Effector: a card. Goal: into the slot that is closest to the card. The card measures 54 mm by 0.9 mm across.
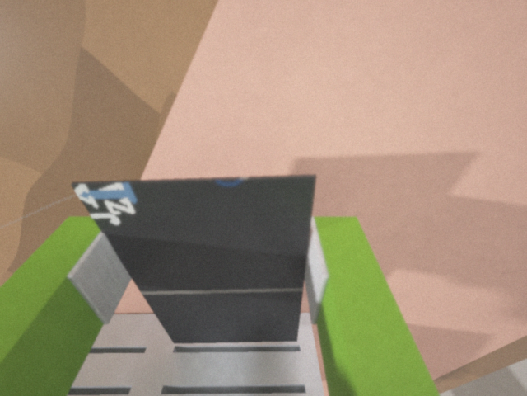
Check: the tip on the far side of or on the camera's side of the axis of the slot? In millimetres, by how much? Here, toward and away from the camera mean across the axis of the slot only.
far side, 1 mm
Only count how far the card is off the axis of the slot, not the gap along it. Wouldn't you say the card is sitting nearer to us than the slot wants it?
No
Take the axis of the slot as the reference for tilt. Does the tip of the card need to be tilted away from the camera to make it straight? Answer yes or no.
no
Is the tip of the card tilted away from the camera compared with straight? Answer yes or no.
yes
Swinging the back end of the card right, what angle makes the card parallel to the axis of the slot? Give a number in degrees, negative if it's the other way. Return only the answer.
4
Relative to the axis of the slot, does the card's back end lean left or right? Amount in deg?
left, 4 degrees
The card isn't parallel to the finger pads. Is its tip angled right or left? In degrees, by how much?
right, 2 degrees
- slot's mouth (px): (237, 348)
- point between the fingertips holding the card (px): (217, 241)
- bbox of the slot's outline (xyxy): [172, 344, 300, 352]
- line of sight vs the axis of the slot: 28 degrees
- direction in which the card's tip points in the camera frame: [0.04, 0.78, 0.63]
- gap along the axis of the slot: 4 mm
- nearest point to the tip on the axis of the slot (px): (236, 344)
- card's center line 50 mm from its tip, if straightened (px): (226, 258)
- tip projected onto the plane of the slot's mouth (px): (235, 346)
